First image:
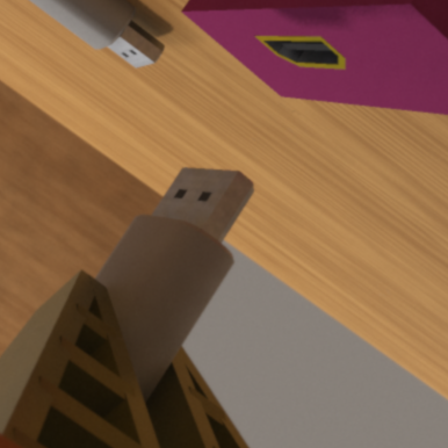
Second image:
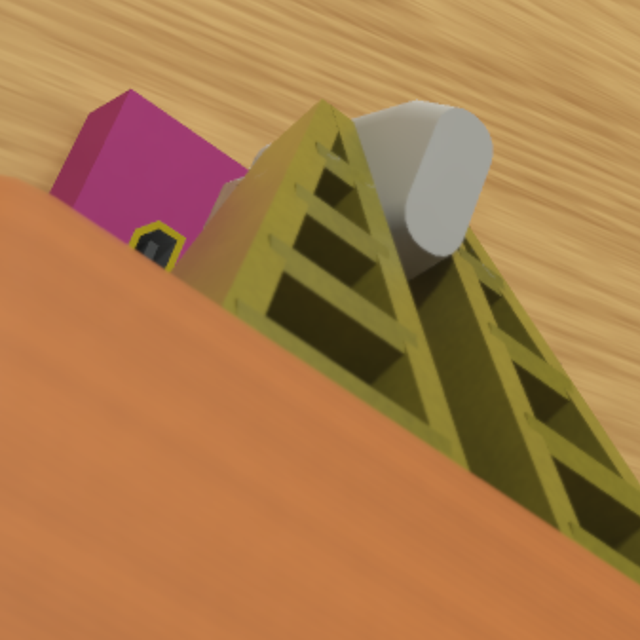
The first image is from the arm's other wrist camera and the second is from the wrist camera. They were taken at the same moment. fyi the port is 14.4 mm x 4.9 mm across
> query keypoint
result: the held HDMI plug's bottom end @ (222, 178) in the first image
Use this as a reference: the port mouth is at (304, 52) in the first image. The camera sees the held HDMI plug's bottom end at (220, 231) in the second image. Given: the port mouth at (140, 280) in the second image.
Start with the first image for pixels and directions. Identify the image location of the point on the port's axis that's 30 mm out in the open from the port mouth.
(173, 245)
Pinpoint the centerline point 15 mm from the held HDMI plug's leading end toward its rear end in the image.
(159, 274)
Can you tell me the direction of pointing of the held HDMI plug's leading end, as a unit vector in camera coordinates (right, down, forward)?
[0.55, -0.82, 0.18]
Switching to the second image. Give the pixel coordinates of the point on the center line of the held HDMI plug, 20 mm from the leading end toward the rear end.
(322, 208)
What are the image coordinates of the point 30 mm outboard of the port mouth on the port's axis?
(278, 226)
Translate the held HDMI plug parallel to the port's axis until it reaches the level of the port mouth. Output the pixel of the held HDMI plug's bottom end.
(137, 264)
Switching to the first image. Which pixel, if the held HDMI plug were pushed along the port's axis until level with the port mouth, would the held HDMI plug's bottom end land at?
(304, 57)
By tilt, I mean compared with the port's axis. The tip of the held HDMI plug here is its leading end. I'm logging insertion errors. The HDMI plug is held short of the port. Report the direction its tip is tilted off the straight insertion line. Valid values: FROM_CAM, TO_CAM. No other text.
FROM_CAM
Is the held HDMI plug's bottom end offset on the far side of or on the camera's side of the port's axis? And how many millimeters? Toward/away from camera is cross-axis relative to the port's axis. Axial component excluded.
1.8 mm to the far side
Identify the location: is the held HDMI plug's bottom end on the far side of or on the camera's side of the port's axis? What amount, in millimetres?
1.8 mm to the far side
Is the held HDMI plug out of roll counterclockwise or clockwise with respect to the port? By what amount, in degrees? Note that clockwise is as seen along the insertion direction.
0.0°
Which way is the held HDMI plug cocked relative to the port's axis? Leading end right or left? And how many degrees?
1.1° left
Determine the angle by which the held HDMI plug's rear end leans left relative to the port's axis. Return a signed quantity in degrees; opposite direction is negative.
-1.1
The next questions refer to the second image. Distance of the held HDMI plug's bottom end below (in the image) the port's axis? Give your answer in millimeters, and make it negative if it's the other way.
-1.8
